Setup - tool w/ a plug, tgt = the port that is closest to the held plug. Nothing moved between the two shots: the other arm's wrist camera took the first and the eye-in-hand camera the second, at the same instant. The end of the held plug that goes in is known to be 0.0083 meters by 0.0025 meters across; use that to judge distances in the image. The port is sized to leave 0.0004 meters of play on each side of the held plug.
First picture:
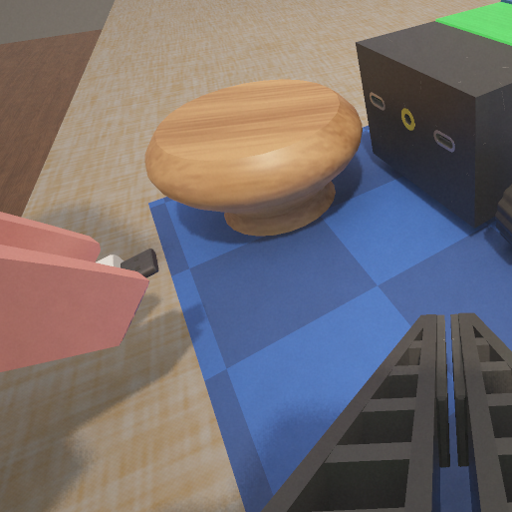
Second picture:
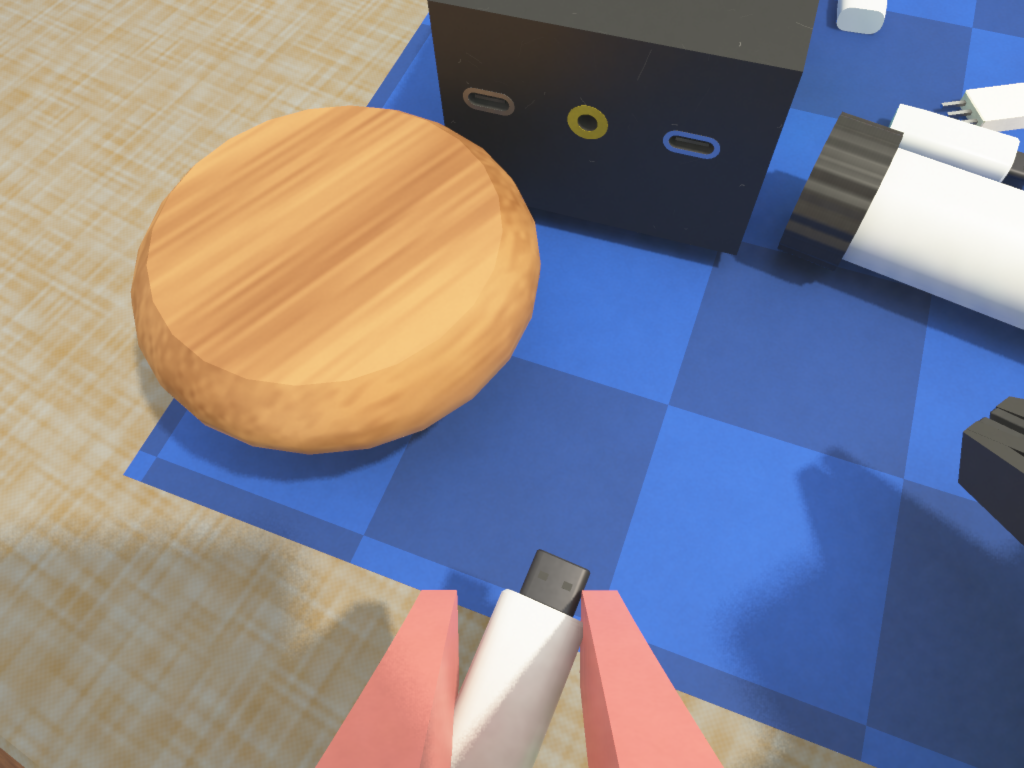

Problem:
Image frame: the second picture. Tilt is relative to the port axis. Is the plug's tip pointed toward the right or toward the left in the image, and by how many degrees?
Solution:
Toward the right, 5°

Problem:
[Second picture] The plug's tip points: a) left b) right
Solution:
b

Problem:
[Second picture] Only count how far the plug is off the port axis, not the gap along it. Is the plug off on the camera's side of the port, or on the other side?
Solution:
the camera's side

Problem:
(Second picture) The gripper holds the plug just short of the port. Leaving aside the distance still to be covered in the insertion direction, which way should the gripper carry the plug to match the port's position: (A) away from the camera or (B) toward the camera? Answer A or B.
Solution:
A

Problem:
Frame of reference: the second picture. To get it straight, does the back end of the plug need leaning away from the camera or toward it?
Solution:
Toward the camera

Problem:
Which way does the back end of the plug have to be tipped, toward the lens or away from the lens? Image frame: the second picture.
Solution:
Toward the lens

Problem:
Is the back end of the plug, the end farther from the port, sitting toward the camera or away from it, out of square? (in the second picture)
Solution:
Away from it
